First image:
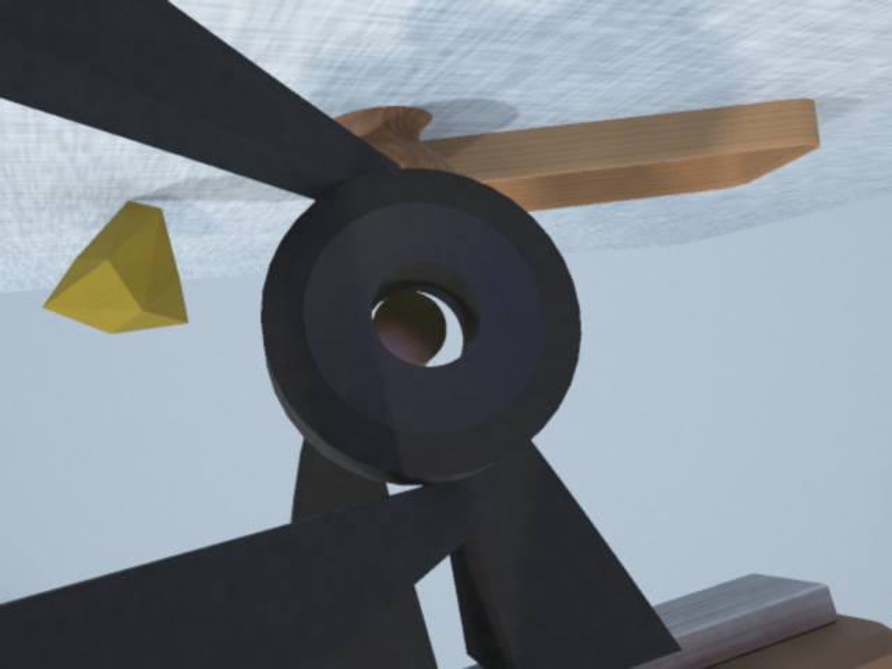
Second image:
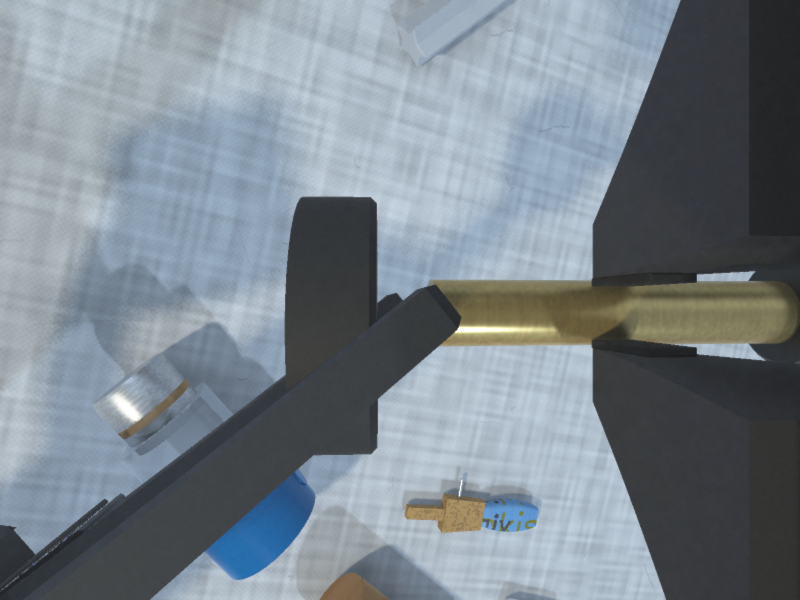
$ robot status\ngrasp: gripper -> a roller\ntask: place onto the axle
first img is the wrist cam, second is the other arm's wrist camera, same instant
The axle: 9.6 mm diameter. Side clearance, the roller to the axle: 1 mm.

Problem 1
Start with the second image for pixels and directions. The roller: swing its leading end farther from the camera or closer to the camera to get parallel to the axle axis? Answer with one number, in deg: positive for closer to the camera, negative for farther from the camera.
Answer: -4

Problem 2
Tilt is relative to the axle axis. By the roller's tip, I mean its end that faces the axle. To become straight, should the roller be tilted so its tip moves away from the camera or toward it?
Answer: It should be tilted so its tip moves away from the camera.

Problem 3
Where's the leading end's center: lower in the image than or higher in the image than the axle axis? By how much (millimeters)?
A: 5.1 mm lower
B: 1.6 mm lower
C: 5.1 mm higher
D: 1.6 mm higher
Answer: B

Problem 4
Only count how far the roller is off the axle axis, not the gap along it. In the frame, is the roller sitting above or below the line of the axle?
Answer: Below

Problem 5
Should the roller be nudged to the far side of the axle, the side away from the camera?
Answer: Yes
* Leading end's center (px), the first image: (413, 338)
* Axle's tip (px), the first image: (410, 327)
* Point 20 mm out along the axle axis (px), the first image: (440, 282)
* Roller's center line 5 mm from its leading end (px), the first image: (420, 325)
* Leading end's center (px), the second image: (377, 324)
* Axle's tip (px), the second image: (430, 312)
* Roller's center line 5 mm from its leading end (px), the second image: (340, 324)
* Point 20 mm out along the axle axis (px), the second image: (286, 313)
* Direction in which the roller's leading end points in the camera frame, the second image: [1.00, 0.00, 0.05]
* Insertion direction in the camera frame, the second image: [0.99, 0.00, 0.11]
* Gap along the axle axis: 7.7 mm
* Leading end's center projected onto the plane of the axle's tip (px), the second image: (433, 324)
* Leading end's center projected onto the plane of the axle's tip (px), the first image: (403, 351)
